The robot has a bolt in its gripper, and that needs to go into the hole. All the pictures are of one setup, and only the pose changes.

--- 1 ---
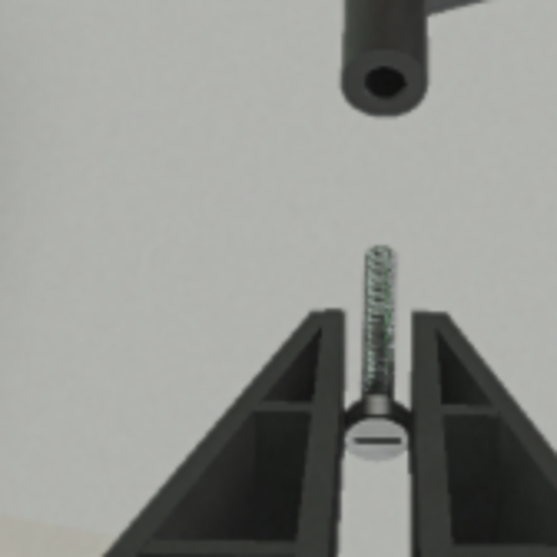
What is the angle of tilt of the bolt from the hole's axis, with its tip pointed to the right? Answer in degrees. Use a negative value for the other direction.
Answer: 0.0

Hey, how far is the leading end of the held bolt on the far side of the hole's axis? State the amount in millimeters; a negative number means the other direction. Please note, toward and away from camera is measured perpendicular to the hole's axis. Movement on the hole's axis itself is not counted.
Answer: 0.0

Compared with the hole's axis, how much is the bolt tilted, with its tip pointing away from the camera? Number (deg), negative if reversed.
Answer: 0.0

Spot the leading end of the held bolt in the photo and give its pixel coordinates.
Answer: (380, 255)

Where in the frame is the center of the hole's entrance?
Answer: (384, 84)

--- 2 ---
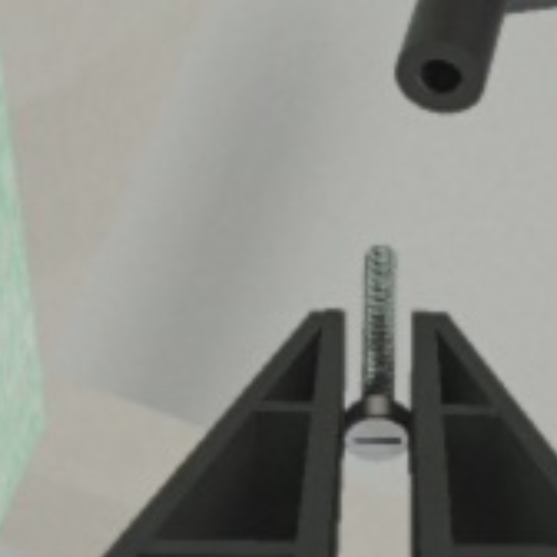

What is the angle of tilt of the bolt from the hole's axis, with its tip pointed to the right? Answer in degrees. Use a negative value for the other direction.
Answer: -10.7

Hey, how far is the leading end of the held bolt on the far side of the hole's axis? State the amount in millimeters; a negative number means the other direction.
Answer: 7.8

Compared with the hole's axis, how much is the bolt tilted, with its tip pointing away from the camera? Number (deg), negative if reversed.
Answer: 2.9

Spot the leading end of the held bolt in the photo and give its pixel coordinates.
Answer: (380, 255)

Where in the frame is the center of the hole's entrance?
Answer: (439, 78)

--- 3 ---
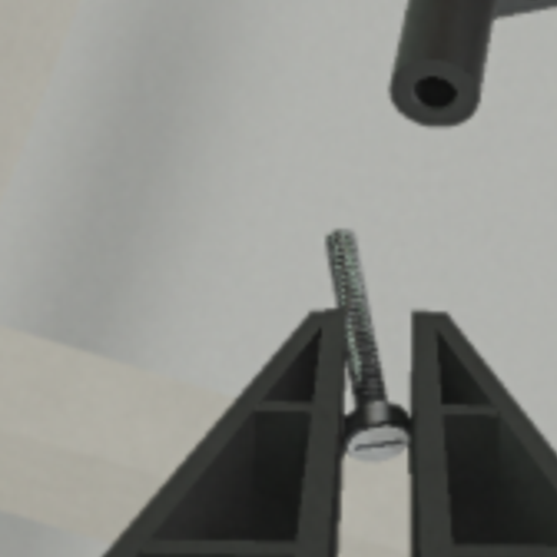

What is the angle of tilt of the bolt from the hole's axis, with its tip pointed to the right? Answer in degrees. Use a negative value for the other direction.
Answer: -18.2

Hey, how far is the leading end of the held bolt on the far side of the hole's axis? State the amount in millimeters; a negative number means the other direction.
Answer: 2.9

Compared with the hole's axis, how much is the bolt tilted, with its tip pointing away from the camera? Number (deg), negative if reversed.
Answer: -3.3

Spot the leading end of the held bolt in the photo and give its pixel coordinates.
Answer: (339, 237)

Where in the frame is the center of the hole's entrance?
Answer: (434, 94)

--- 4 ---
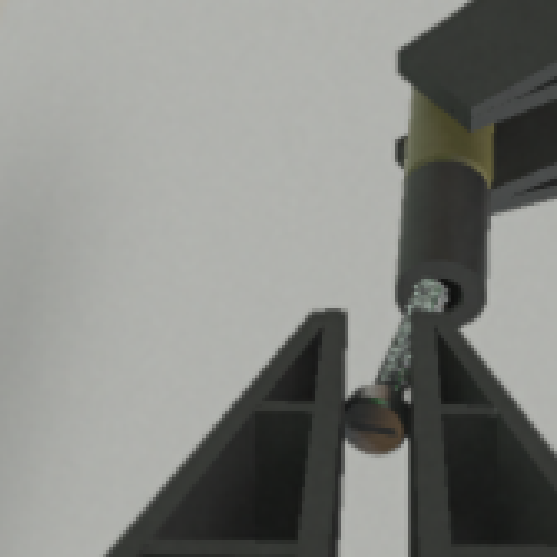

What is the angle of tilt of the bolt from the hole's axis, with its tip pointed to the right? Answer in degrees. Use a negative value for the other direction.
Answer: 10.7

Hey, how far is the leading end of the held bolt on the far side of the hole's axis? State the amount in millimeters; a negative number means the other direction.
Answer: -4.3

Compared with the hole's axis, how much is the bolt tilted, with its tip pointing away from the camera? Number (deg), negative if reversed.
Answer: 10.1

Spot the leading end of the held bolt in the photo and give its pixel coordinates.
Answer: (431, 292)

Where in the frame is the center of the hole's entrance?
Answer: (440, 295)

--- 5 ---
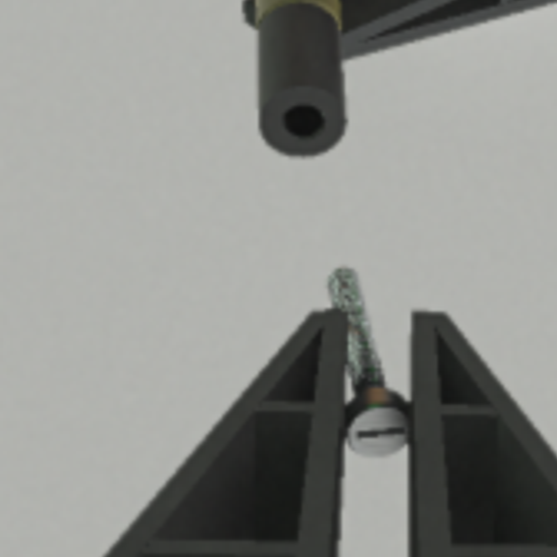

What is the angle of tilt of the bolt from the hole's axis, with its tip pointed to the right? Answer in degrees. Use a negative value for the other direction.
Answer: -5.9

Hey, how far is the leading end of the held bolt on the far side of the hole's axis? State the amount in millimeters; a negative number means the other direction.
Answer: 1.9

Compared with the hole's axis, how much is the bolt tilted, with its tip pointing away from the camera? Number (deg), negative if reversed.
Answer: 5.2

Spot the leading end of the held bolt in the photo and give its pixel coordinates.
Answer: (342, 279)

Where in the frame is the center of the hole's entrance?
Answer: (302, 122)

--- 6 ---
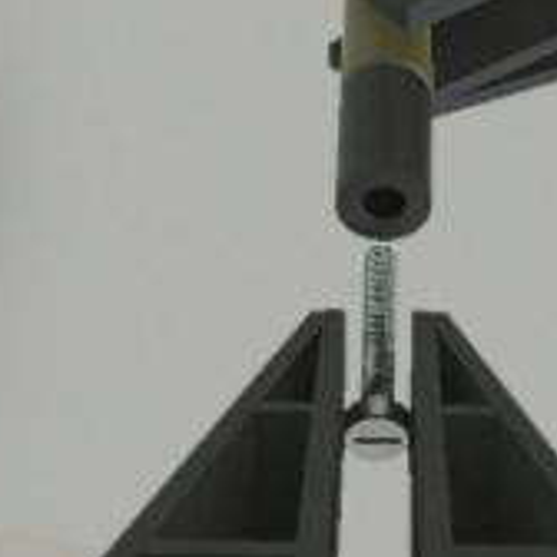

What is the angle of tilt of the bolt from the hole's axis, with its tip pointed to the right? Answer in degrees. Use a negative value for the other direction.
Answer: 0.0

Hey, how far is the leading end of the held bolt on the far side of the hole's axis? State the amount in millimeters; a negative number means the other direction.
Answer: 4.8

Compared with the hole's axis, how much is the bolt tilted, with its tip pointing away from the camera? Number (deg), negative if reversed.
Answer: 0.0

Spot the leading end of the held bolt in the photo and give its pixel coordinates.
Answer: (380, 255)

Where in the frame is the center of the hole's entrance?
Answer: (383, 205)

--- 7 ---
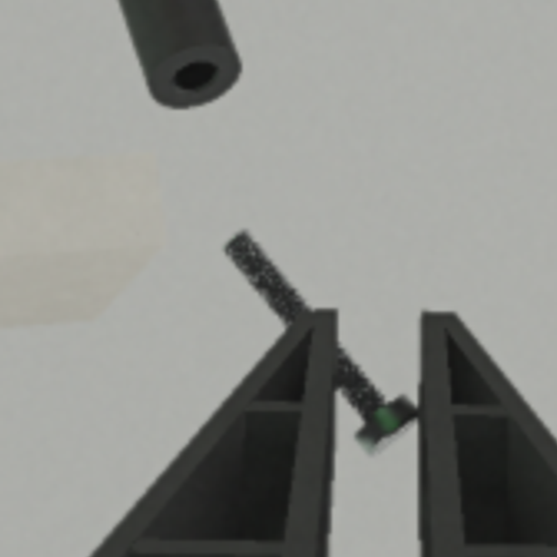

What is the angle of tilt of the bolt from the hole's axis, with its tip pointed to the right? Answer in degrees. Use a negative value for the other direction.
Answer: -19.3

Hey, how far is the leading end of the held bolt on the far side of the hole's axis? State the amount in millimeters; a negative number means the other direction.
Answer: 1.6

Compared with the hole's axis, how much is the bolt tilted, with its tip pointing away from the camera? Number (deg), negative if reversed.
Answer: -19.5

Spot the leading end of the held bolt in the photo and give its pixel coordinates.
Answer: (233, 239)

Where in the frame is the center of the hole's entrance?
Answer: (195, 77)

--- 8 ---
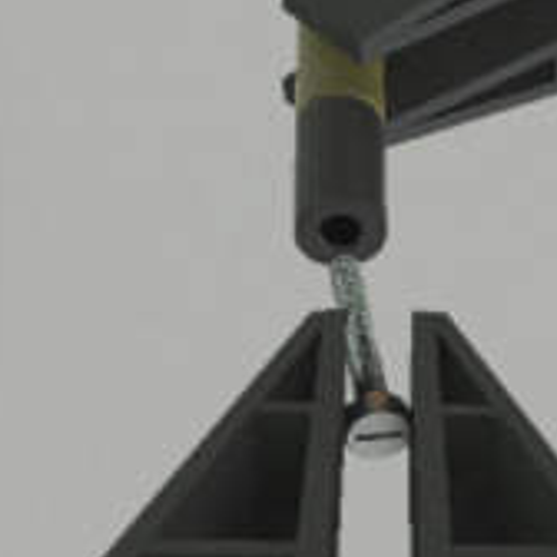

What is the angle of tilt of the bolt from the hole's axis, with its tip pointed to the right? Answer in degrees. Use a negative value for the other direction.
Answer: -7.2

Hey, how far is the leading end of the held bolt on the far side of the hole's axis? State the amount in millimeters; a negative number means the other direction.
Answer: -0.1

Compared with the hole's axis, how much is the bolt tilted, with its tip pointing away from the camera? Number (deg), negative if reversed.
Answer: 3.9

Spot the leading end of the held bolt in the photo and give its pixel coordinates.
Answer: (344, 268)

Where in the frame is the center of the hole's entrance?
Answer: (340, 232)
